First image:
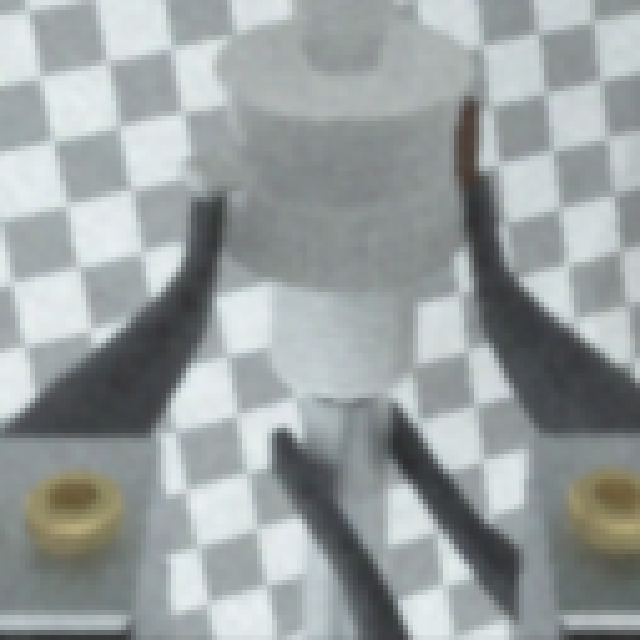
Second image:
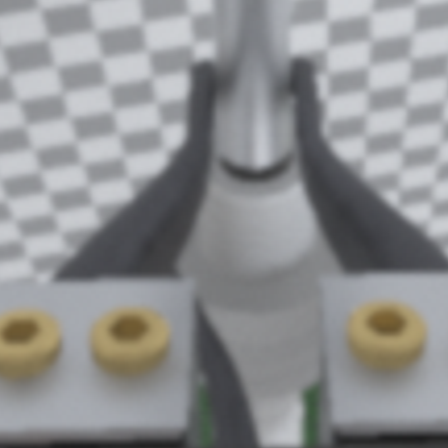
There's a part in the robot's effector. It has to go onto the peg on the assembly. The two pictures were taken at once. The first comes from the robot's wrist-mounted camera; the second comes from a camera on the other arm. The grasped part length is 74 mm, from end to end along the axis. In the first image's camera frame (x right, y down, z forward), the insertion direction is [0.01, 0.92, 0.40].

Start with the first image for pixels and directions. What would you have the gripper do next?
It's lined up and straight, so push it straight on.
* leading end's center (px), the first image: (343, 357)
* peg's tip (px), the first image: (345, 379)
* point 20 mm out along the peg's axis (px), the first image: (345, 206)
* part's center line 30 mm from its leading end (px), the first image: (343, 88)
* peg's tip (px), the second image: (254, 141)
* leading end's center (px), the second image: (255, 155)
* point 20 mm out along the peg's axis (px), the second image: (256, 251)
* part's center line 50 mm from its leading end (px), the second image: (259, 402)
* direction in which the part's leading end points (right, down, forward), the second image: [-0.01, -0.82, -0.57]
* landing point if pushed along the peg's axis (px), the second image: (255, 140)
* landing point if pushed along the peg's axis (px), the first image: (343, 378)
